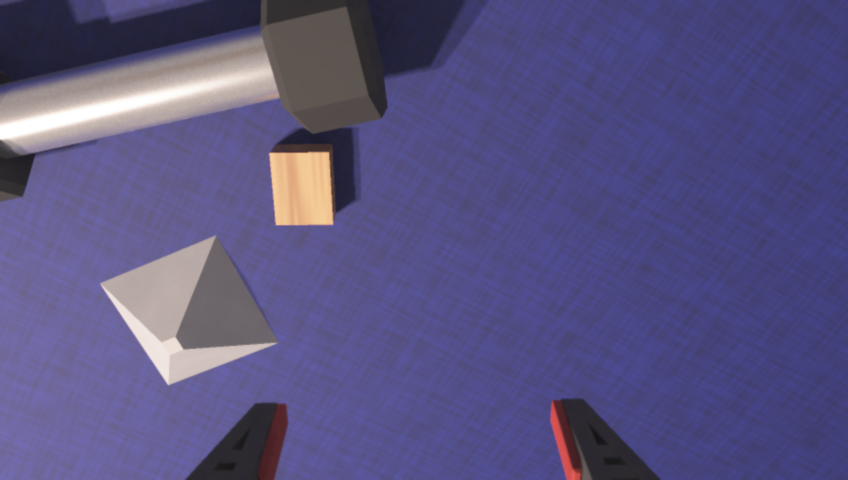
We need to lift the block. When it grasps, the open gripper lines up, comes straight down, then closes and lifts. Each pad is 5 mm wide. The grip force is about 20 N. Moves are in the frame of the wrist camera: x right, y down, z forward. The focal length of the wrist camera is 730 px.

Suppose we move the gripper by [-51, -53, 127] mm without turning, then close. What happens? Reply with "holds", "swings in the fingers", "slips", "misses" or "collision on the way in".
holds

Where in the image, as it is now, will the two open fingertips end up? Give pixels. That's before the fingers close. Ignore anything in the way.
[214, 191] and [356, 189]

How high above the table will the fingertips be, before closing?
8 mm
